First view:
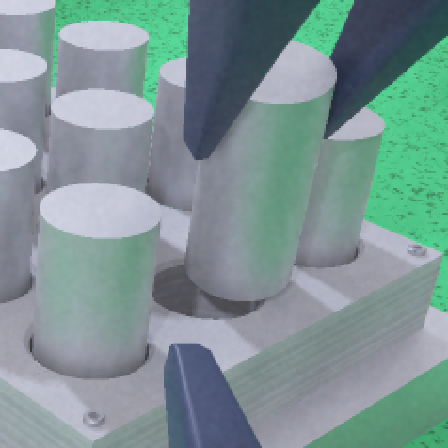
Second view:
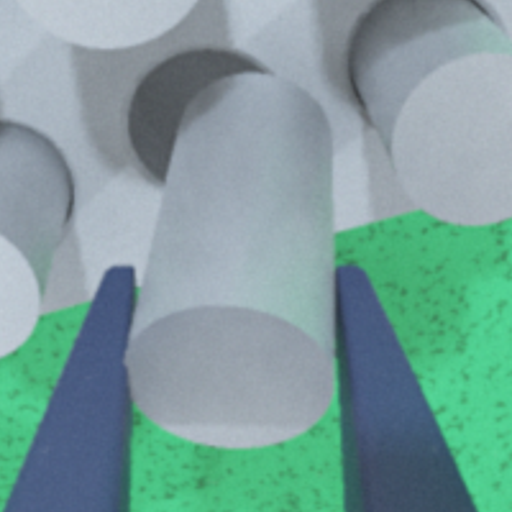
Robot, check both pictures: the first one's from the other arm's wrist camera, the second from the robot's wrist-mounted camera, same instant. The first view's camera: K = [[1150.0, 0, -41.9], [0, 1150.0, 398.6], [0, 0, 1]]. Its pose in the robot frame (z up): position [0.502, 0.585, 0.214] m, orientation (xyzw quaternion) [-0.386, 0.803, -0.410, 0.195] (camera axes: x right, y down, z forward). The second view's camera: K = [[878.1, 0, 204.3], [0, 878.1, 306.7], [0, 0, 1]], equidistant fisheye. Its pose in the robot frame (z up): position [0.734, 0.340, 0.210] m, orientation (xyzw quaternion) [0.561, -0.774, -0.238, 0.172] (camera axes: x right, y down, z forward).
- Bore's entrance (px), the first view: (205, 287)
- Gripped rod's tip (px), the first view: (237, 266)
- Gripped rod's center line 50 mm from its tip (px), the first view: (266, 107)
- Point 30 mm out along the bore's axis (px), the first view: (220, 187)
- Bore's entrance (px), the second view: (206, 127)
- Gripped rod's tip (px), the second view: (255, 140)
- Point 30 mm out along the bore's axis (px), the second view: (207, 197)
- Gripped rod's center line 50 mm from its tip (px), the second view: (234, 329)
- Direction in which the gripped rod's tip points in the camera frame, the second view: [0.10, -0.68, 0.72]
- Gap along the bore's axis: 5.2 mm
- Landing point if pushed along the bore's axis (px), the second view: (253, 130)
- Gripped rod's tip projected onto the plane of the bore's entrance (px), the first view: (235, 282)
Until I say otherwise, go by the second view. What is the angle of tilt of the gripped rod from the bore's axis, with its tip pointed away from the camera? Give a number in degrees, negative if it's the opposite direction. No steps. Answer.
-9
